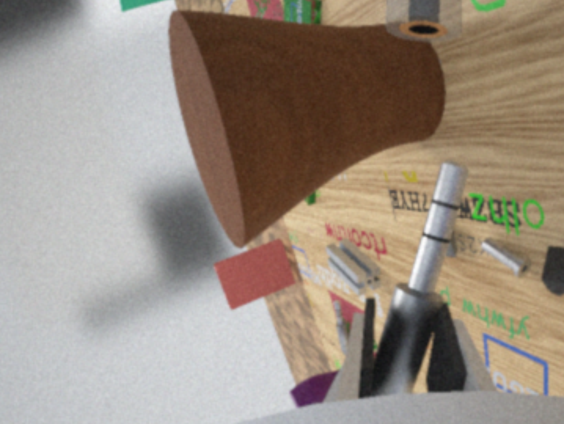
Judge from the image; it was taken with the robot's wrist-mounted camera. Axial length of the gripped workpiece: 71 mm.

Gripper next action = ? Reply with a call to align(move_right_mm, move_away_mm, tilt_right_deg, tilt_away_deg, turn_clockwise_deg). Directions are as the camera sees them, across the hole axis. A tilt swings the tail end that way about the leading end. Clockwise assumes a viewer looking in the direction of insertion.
align(-8.6, 0.3, 11, 1, 0)

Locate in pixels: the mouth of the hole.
(423, 29)

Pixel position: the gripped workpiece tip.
(456, 162)

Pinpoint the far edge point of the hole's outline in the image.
(424, 34)

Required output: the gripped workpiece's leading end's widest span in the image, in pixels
20 px

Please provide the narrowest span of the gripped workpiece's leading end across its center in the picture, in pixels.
2 px

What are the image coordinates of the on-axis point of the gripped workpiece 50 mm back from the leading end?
(395, 368)

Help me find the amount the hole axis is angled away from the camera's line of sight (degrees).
69.6°

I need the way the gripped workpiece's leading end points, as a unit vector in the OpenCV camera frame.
[0.24, -0.93, -0.27]

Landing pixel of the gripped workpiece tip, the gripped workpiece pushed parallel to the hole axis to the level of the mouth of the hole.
(461, 31)

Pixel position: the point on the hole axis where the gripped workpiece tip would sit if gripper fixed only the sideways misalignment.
(417, 159)
